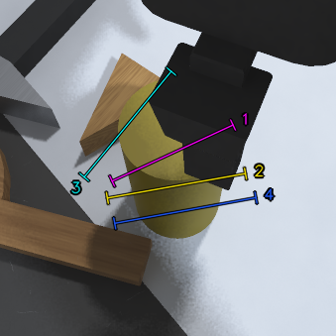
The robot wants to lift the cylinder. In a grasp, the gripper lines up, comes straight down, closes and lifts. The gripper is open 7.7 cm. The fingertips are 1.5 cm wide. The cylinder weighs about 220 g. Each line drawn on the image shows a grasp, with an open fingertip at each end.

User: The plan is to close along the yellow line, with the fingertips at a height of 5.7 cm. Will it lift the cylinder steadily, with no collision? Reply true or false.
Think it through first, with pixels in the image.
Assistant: Open fingertips: [107, 198] and [245, 173]
Way in: clear.
The fingers overlap it by 4.3 cm from their tips.
Width at the pads: 5.3 cm
Once gripped, the pads press on it about 15° from head-on.
Weight: about 220 g
Center of mass: [176, 166], 1.4 cm horizontally from the middle of where it's gripped
The pads can hold that.
Answer: true
